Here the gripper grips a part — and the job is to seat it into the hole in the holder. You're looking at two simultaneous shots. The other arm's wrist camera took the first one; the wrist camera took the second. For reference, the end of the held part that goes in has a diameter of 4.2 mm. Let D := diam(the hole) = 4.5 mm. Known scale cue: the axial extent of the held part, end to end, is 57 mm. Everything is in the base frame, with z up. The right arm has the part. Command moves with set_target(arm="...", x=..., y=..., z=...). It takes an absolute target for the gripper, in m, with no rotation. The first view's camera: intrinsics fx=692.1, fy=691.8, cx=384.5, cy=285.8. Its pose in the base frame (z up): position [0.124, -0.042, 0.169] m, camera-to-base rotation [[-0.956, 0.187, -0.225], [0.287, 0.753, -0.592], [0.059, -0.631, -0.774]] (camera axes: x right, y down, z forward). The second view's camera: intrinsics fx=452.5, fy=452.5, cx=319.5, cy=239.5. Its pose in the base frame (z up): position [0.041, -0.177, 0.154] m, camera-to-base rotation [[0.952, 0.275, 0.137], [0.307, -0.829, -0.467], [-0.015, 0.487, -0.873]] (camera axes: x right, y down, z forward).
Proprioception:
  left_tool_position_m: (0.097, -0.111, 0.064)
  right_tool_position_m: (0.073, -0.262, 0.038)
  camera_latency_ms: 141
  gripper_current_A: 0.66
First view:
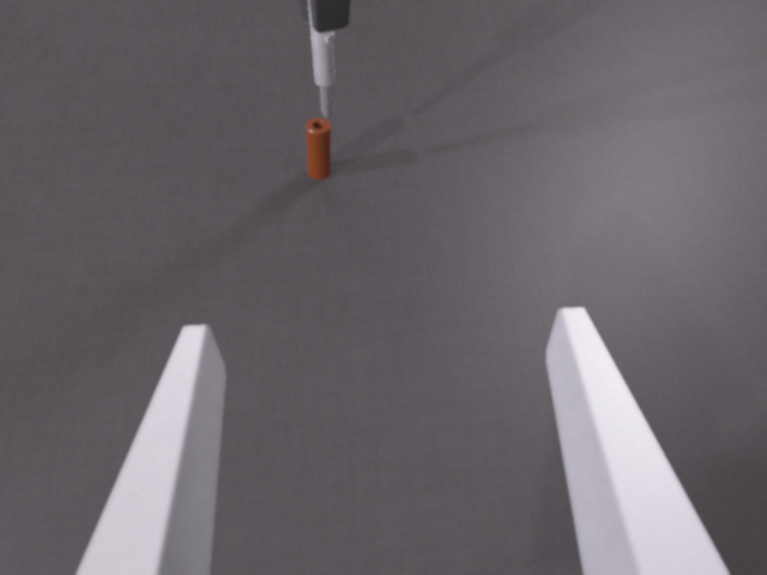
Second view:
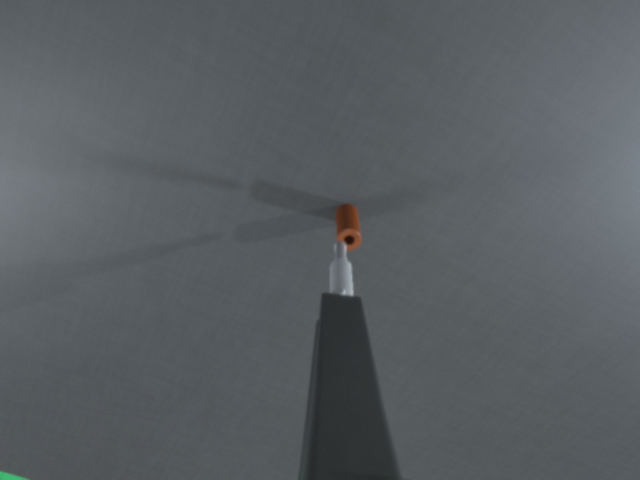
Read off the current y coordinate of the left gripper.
-0.111 m

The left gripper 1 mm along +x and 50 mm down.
set_target(arm="left", x=0.098, y=-0.111, z=0.014)

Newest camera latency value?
141 ms

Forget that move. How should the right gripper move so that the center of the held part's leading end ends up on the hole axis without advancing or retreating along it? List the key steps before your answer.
Now at (0.073, -0.262, 0.038)
Move by (0.004, 0.000, 0.000)
x: 0.073 + 0.004 = 0.077
y: -0.262 + 0.000 = -0.262
z: 0.038 + 0.000 = 0.038
Final answer: set_target(arm="right", x=0.077, y=-0.262, z=0.038)
